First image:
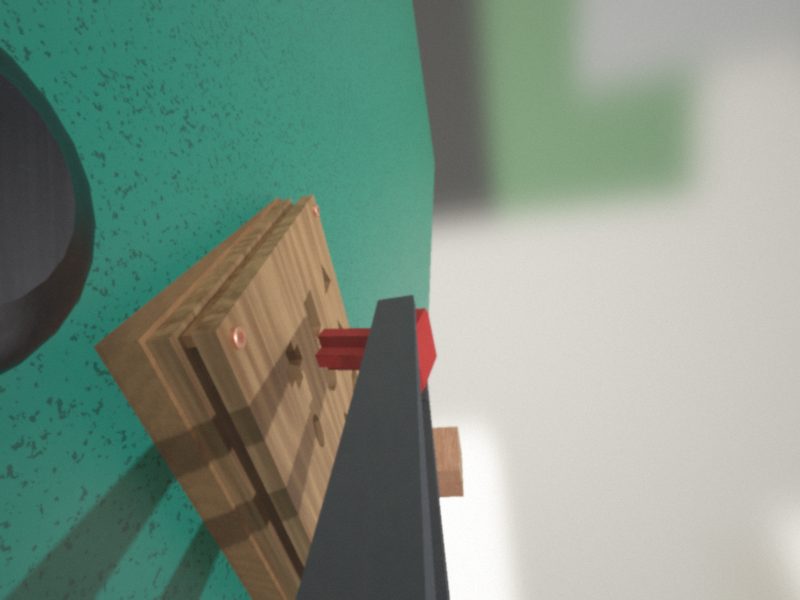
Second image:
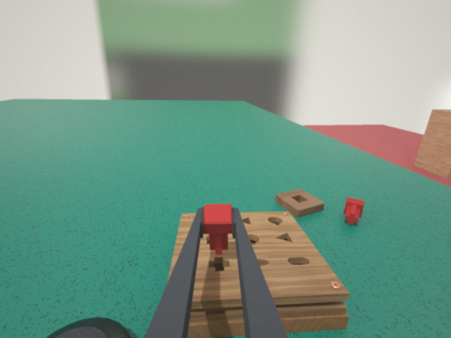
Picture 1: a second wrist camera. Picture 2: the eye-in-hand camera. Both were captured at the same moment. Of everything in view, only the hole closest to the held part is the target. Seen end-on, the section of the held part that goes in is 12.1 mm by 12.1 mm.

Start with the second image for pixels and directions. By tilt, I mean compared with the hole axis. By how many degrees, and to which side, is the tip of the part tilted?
2° to the right
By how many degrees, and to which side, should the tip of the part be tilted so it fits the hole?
2° to the left
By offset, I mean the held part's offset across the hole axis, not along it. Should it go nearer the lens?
Yes
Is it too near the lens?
No
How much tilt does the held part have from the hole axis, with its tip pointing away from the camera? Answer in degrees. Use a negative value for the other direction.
17
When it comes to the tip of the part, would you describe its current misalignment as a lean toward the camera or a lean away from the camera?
Away
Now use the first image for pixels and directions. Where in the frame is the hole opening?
(294, 365)
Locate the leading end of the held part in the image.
(326, 349)
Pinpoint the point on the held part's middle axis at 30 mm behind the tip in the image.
(419, 349)
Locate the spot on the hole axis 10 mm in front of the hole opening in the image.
(327, 360)
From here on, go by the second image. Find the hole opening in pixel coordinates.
(219, 263)
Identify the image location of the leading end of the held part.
(218, 247)
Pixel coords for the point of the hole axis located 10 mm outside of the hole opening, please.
(219, 250)
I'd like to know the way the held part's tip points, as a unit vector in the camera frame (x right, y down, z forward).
[0.00, 0.85, 0.53]
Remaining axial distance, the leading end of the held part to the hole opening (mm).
8.6 mm
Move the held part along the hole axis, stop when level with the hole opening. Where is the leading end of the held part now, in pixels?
(218, 258)
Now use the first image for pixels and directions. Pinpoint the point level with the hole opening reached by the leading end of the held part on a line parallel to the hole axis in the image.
(299, 353)
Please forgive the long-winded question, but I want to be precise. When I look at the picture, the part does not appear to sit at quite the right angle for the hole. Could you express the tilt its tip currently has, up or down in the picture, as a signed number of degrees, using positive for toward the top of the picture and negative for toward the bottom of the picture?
+7°
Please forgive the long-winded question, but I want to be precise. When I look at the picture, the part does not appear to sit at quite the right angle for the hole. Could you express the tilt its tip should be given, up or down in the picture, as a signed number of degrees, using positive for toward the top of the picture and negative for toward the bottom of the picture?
-7°
